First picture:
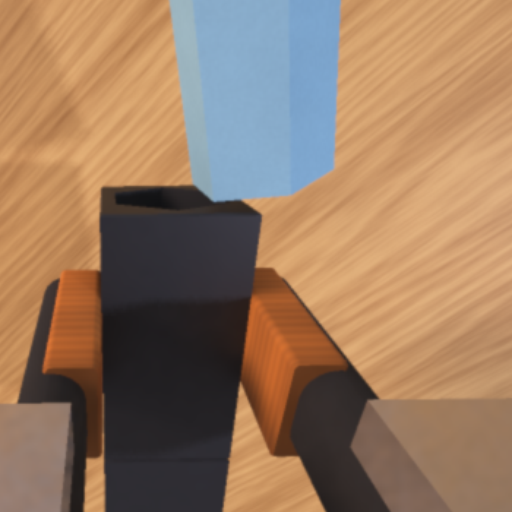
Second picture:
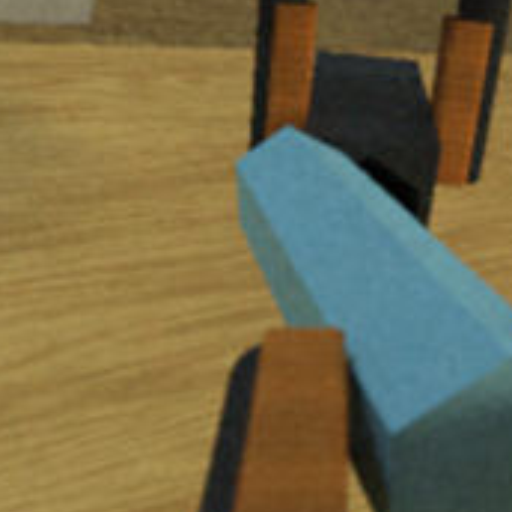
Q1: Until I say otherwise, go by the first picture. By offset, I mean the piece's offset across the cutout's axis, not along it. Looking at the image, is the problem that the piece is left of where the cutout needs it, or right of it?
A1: It's right of it.
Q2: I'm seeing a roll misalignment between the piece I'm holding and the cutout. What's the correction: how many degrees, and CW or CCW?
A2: 7° CW
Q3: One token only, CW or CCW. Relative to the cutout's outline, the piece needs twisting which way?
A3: CW
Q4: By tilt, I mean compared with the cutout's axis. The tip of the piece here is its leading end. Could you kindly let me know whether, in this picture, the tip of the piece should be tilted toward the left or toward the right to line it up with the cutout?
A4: The tip should be tilted toward the left.
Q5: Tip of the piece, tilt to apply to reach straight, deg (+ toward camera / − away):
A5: 10°
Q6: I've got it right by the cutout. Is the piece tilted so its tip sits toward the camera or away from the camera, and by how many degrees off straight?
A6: Tip away from the camera, 10°
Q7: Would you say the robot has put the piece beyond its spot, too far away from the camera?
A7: No
